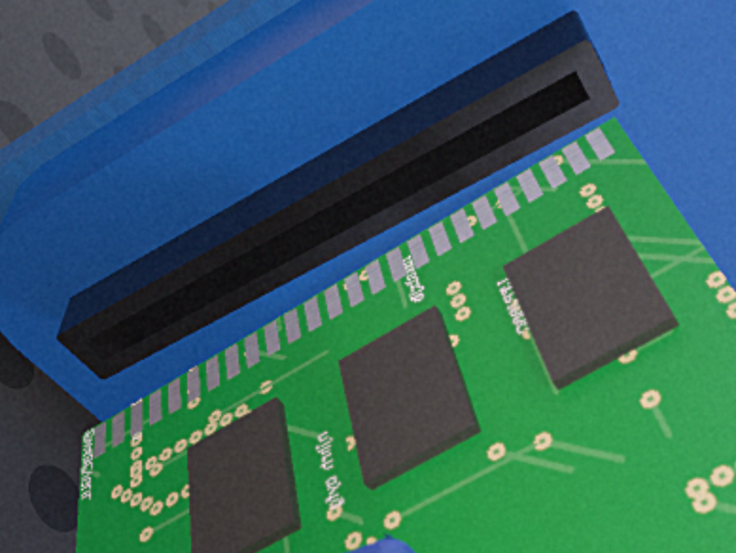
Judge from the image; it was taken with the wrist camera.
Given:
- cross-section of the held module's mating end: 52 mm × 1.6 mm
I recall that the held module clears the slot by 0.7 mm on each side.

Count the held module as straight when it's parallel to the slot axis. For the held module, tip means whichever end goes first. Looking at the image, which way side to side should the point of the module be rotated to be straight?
Right
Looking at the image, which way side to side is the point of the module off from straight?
Left
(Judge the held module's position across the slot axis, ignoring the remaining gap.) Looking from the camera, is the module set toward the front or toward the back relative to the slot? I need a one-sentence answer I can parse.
It is set toward the front.
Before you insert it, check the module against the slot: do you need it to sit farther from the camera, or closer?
Farther
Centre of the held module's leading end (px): (334, 290)
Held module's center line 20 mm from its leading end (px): (375, 472)
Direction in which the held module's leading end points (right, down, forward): [-0.20, -0.68, 0.71]
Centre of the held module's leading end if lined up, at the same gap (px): (312, 301)
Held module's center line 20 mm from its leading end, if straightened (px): (330, 470)
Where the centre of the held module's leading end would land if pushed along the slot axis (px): (336, 219)
